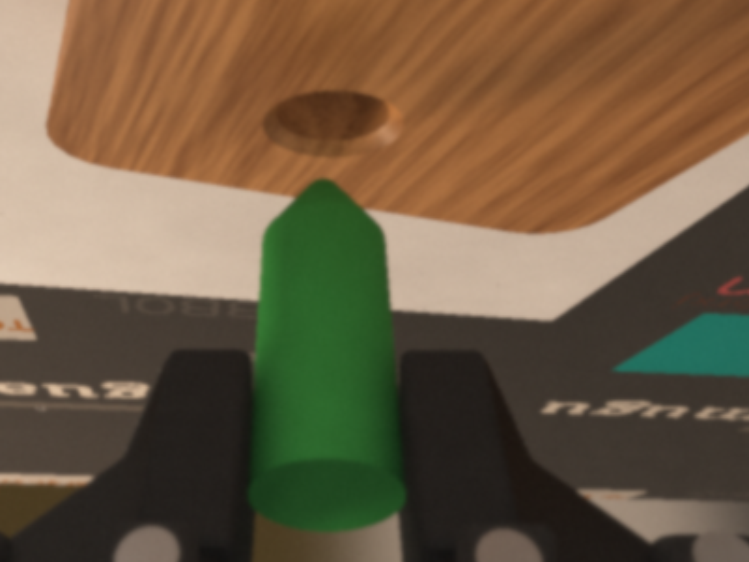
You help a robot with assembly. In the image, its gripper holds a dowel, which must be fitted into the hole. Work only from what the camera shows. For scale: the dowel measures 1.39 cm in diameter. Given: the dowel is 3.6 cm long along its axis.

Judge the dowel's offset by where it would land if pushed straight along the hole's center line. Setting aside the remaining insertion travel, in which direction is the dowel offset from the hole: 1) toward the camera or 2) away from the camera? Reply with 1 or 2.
2
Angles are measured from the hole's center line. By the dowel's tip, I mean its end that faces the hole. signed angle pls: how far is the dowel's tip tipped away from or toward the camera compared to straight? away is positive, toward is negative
+18°
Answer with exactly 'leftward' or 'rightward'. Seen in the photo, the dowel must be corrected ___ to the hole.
rightward
